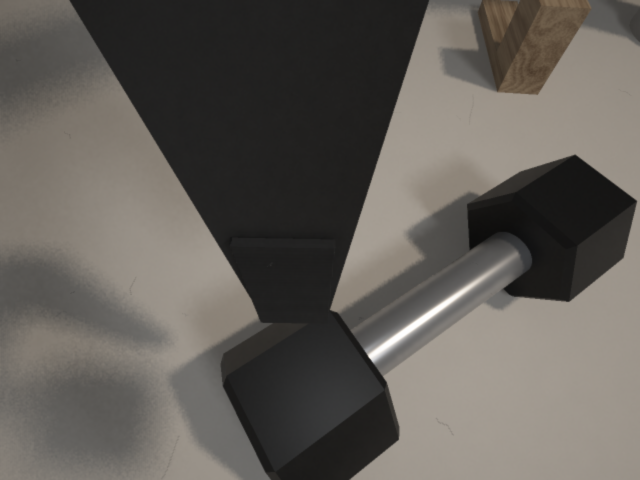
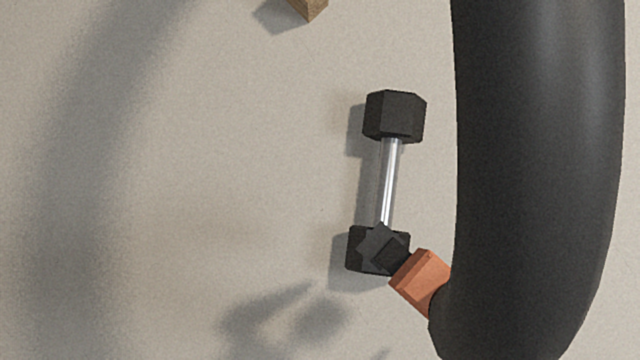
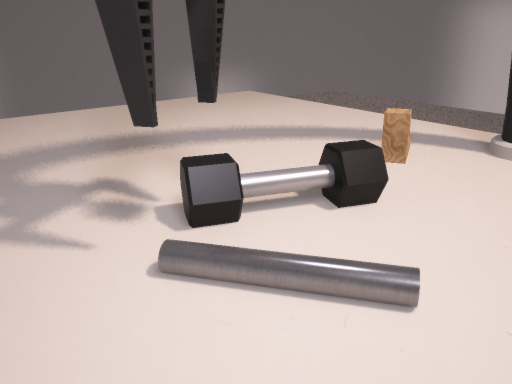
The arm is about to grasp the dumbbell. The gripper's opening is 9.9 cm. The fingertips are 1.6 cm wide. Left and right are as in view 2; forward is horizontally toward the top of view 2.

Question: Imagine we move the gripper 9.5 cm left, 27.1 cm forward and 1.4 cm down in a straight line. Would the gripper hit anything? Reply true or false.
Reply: false
